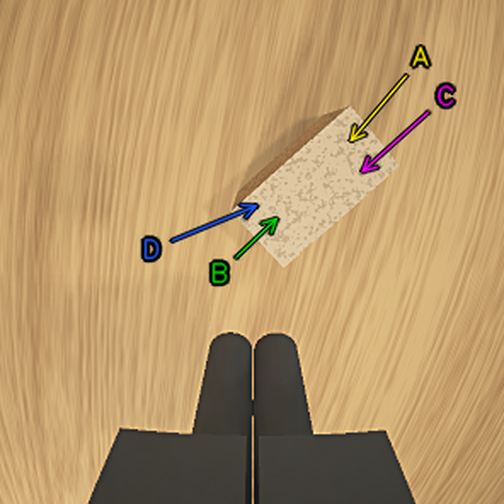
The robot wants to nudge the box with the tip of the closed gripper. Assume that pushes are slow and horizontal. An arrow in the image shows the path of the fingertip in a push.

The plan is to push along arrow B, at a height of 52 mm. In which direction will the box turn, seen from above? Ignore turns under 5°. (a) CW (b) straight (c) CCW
b
